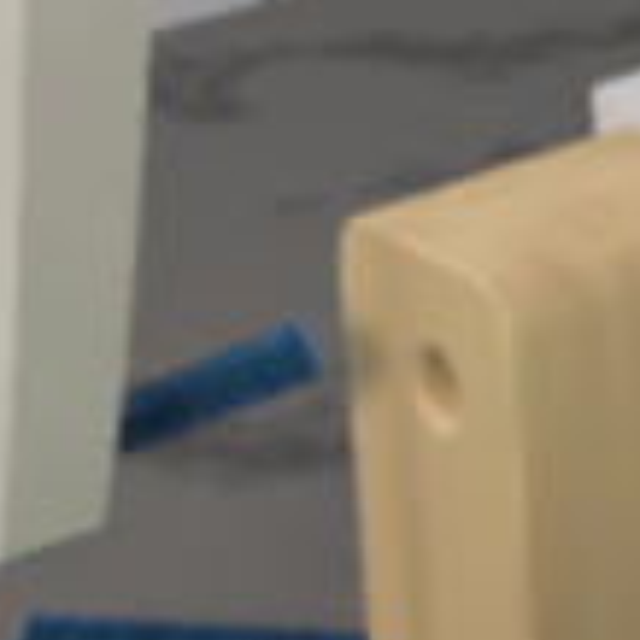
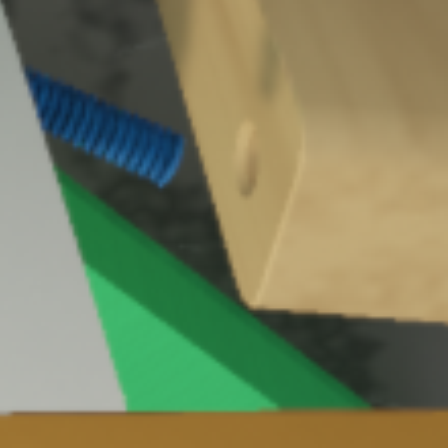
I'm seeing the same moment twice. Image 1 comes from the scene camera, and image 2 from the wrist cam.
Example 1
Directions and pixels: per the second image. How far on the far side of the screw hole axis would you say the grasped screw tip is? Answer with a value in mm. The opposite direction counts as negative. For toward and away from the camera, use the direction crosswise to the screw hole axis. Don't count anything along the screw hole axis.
-6.9
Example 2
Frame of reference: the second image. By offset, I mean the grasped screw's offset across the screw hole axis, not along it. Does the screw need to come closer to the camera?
No.
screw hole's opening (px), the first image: x=435, y=388
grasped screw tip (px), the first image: x=310, y=350
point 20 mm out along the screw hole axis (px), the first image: x=235, y=462
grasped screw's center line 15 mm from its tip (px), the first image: x=142, y=417
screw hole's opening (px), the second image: x=246, y=158
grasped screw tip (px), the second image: x=172, y=159
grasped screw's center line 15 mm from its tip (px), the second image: x=39, y=100
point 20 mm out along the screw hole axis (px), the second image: x=61, y=144
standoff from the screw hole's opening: 9.7 mm
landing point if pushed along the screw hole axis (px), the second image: x=266, y=166
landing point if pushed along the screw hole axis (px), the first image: x=406, y=316
